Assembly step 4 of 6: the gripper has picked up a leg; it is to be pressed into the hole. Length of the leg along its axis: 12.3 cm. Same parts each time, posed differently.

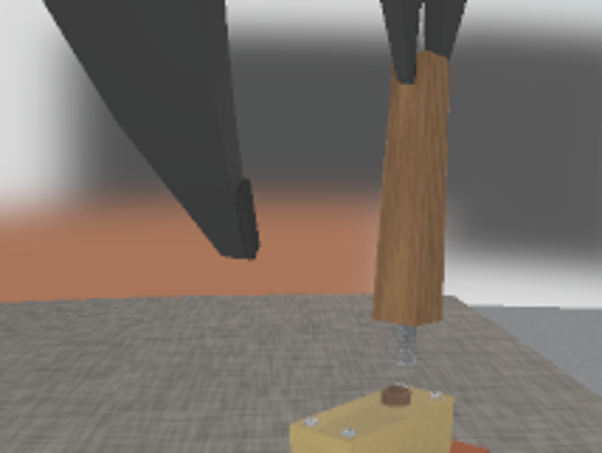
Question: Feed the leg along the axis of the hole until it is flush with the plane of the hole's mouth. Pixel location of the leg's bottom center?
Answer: (403, 388)

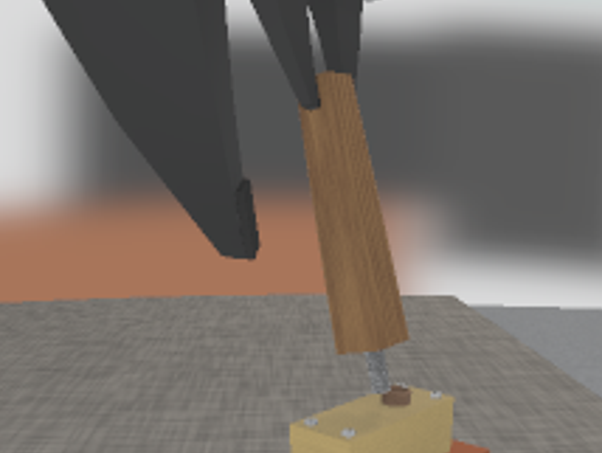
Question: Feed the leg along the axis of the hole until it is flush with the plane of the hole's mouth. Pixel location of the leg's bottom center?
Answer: (381, 398)

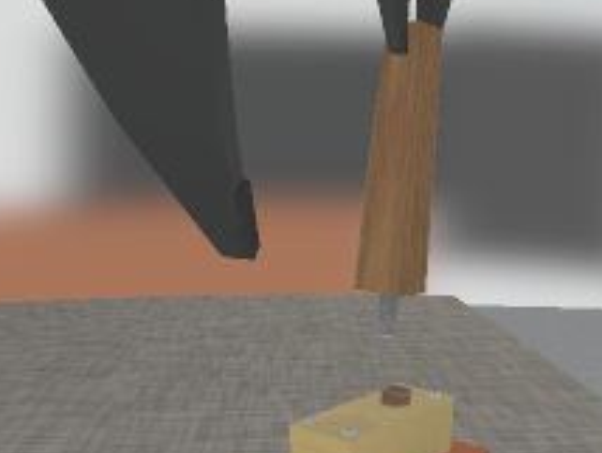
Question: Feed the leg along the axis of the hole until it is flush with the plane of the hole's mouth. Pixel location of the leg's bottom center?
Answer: (384, 388)

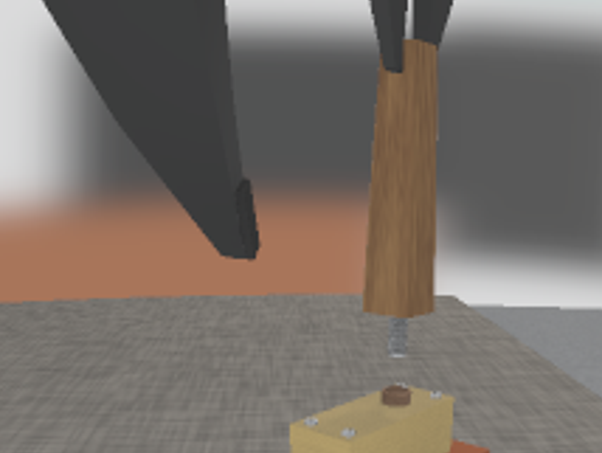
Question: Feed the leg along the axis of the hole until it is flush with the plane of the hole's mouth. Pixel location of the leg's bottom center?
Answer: (395, 389)
